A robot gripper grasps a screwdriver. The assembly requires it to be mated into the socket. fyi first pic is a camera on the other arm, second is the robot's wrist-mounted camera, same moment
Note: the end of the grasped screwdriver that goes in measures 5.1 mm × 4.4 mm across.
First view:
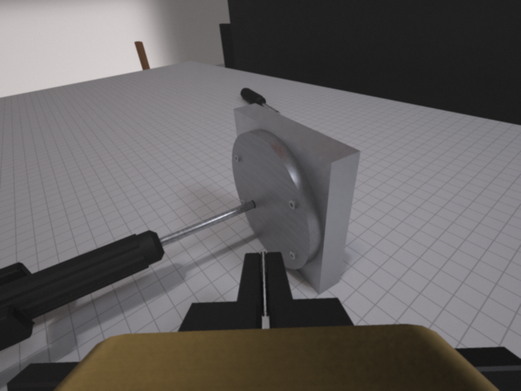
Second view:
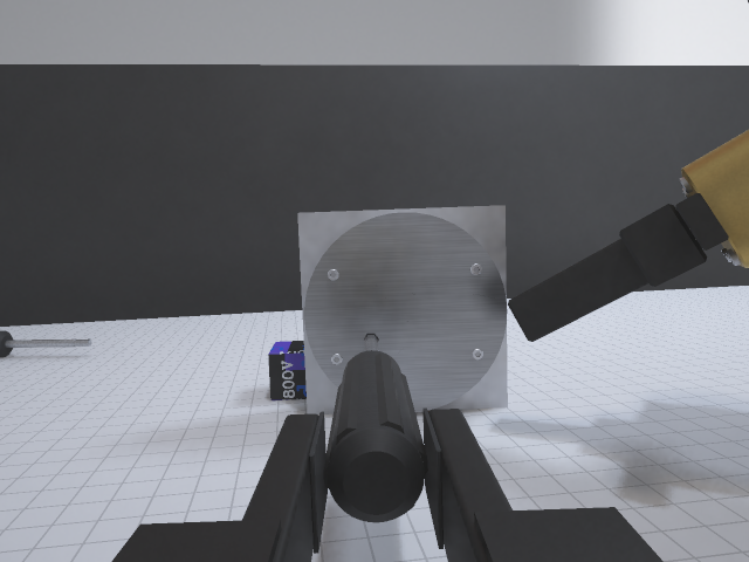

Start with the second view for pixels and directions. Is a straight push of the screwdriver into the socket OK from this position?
Yes. It's lined up and straight, so slide it straight in.
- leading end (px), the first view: (253,204)
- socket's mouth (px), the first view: (253,204)
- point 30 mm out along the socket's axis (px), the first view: (209,222)
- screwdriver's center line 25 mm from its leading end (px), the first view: (216,219)
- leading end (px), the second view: (371,340)
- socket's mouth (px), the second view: (371,339)
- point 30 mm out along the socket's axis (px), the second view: (371,356)
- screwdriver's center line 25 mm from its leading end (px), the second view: (371,353)
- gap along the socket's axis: 0 mm
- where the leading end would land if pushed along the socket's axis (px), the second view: (371,340)
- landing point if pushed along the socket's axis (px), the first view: (253,204)
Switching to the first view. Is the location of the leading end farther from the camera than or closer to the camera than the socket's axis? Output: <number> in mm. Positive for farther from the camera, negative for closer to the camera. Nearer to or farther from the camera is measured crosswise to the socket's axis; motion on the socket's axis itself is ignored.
0
